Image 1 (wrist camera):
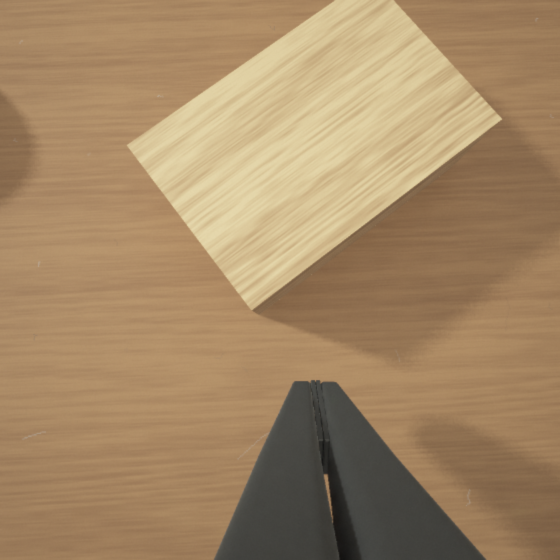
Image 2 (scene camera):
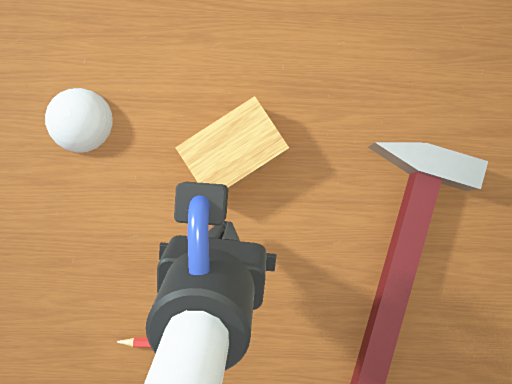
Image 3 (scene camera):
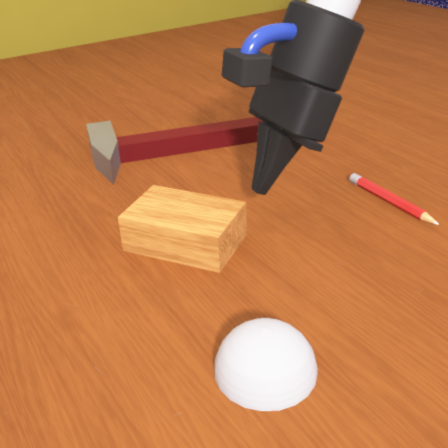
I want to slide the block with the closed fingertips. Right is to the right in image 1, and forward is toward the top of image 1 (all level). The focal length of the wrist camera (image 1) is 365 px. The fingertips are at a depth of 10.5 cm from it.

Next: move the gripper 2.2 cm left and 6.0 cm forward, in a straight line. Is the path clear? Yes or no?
No

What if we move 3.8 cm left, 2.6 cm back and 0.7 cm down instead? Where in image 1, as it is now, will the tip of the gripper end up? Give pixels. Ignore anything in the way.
(184, 479)

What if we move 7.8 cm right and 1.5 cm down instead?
(548, 386)

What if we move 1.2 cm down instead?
(311, 387)

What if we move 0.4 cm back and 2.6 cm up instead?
(325, 433)
